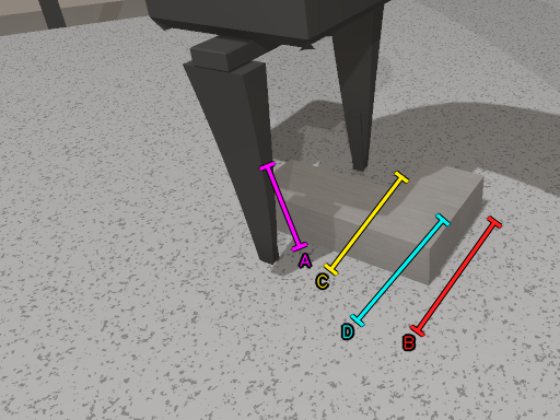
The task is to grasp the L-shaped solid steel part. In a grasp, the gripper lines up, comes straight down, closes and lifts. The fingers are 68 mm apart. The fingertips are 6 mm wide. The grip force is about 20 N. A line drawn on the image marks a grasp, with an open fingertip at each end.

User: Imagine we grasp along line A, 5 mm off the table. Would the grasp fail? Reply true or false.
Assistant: true
